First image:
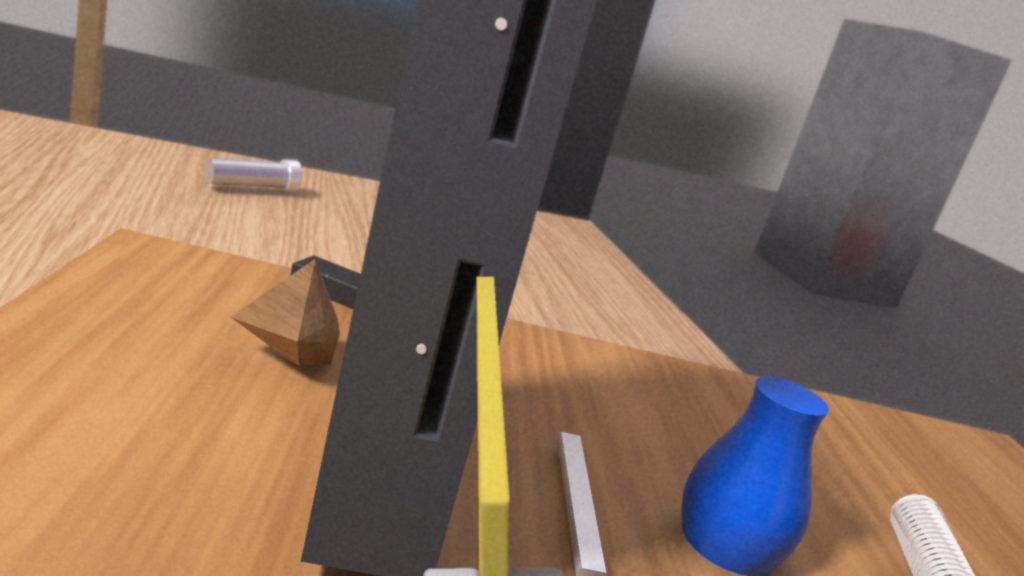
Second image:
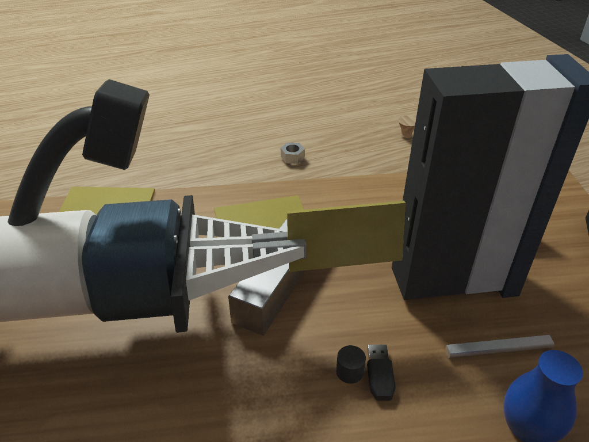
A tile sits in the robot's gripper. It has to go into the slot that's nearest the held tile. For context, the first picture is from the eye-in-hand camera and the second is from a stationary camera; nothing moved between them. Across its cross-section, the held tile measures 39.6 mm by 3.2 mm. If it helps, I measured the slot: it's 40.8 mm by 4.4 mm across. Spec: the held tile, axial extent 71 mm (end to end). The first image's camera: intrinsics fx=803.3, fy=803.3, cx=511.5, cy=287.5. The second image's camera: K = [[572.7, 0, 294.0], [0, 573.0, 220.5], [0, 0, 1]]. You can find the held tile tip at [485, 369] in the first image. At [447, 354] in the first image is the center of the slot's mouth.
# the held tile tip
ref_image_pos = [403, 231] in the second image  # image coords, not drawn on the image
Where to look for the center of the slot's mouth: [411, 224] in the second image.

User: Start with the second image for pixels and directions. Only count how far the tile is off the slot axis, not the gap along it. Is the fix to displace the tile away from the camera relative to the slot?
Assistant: Yes

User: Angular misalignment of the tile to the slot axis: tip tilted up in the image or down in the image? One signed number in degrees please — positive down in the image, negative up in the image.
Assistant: 0

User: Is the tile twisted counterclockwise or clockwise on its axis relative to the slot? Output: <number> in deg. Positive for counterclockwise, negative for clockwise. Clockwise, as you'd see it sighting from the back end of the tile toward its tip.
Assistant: 14

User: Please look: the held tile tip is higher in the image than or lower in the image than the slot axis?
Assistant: lower

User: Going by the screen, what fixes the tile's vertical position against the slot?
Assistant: Bring it higher
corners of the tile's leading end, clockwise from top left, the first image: [476, 276], [493, 276], [493, 454], [478, 454]
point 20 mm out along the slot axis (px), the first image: [444, 401]
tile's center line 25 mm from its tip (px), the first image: [487, 435]
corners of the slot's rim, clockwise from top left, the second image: [415, 197], [417, 201], [408, 250], [406, 246]
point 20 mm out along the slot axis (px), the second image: [380, 227]
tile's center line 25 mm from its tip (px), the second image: [363, 235]
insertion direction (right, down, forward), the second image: [0.99, -0.09, 0.11]
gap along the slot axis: 8 mm
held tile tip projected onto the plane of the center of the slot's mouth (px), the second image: [415, 229]
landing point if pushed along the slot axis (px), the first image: [485, 352]

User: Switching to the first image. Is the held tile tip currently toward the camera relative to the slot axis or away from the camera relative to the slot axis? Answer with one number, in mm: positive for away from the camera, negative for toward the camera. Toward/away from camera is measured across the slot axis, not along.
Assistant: -1
